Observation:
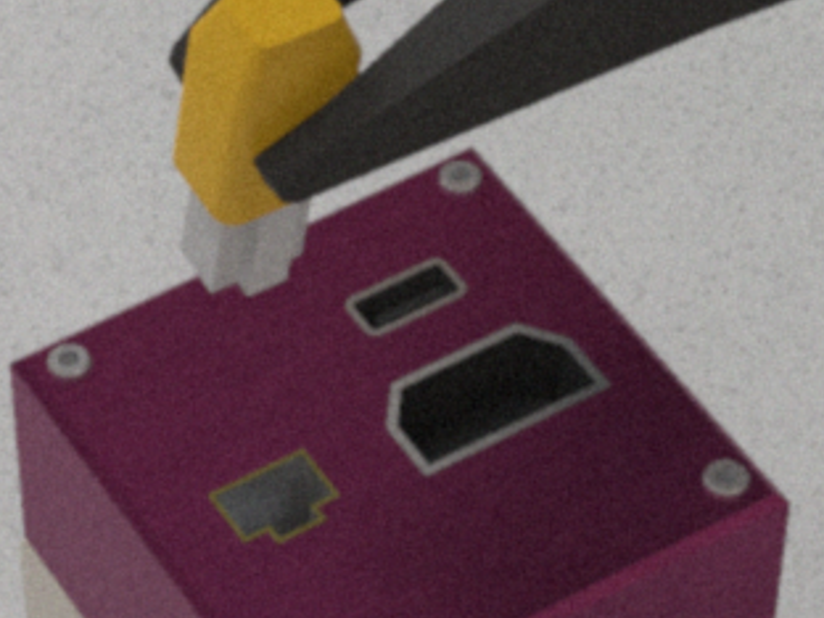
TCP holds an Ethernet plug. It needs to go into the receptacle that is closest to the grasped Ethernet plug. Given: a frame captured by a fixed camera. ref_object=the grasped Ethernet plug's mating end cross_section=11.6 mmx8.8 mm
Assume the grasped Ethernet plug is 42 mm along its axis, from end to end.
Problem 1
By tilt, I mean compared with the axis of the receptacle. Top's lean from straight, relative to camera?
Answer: 4° toward the camera.
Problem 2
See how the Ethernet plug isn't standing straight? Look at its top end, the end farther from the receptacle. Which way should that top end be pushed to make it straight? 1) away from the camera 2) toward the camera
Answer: 1
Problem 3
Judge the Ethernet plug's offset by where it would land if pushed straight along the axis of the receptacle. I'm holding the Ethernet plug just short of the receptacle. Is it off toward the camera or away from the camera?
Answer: It's off toward the camera.
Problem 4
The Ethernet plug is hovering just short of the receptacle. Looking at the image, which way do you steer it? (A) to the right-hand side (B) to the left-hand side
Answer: A
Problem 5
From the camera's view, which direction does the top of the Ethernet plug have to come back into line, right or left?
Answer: Left
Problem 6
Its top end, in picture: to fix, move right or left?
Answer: left
